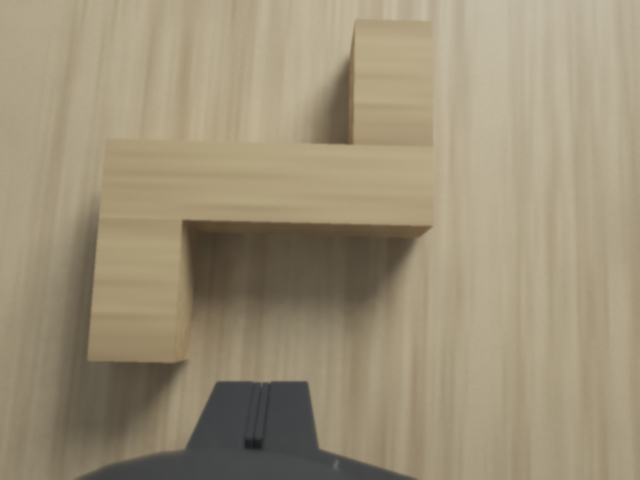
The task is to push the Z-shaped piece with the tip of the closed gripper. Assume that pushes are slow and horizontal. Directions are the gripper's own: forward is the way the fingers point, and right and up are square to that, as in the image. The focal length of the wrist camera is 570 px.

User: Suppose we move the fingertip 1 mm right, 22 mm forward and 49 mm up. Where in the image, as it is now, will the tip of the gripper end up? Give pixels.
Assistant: (271, 179)

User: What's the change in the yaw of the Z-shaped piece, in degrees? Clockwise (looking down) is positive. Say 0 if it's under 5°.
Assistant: 0

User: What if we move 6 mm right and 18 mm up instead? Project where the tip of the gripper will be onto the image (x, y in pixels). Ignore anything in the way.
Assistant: (287, 339)

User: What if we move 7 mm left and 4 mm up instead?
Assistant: (229, 397)
